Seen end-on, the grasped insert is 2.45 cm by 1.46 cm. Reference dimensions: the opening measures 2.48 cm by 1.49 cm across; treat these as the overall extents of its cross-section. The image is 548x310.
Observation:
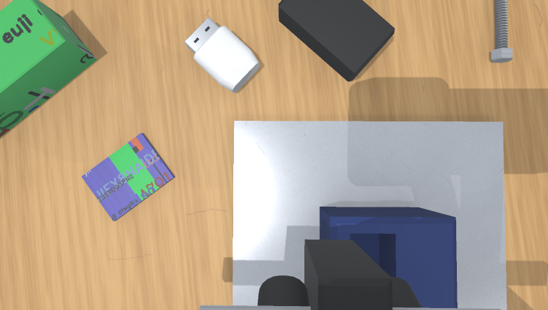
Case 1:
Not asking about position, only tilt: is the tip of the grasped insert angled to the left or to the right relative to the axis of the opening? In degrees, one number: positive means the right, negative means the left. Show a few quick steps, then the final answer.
Tip at (327, 279)
20 mm back along its center line: (337, 302)
If it were straight, that would be at (337, 302)
The difference has a component of 0.0 px to the left
At about 3.94 px/mm, that's 0.0 / 3.94 = 0.0 mm
Its tail end leans asin(0.0 / 20) = 0° that way
Final answer: 0
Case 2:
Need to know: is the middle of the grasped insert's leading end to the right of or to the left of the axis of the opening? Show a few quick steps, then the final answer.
Tip at (327, 279), opening at (373, 272)
Gap along the axis ≈ 6.8 mm
Pushed straight in, it lands at (325, 273)
Its miss has a component of 48.0 px to the left
Scale that way ≈ 3.08 px/mm
Offset = 48.0 / 3.08 = 15.6 mm
Final answer: Left
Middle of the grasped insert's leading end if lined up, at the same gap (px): (378, 278)
